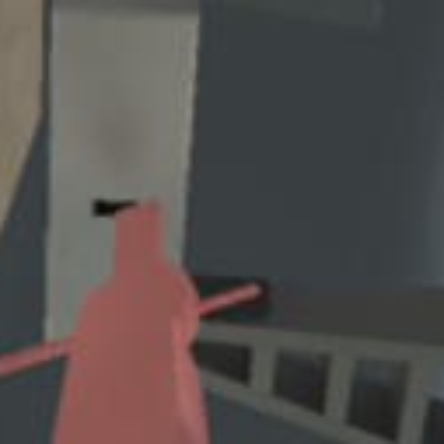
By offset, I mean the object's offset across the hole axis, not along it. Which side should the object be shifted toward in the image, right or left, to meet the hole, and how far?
Left, 2.2 mm

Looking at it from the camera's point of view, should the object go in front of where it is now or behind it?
behind

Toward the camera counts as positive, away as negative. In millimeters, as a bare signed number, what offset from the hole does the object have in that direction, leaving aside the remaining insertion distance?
1.5

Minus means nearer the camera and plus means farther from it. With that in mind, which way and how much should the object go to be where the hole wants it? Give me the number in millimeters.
+1.5 mm

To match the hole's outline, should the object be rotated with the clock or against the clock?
with

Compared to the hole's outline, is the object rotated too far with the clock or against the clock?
against
